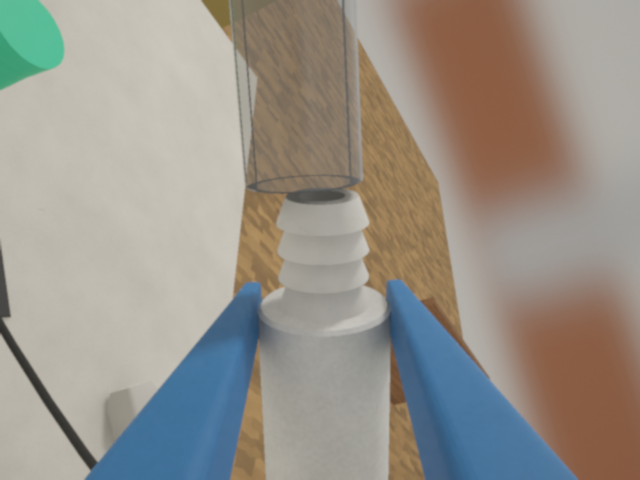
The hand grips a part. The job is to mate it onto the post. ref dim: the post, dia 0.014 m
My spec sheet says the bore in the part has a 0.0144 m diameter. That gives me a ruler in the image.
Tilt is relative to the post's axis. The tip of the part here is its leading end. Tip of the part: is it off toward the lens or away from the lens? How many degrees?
Toward the lens, 3.5°
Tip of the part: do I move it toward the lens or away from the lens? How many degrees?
Away from the lens, 3.5°
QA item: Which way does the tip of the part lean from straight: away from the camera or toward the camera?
The tip leans 3.5° toward the camera.
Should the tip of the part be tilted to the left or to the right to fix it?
The tip should be tilted to the left.
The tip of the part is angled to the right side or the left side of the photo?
It is angled to the right side.
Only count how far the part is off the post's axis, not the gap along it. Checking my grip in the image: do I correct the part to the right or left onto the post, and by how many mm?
Right, 3 mm
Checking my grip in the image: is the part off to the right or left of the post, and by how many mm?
Left, 3 mm
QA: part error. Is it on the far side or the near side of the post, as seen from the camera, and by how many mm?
Far side, 1 mm
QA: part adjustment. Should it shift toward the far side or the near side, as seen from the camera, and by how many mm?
Near side, 1 mm
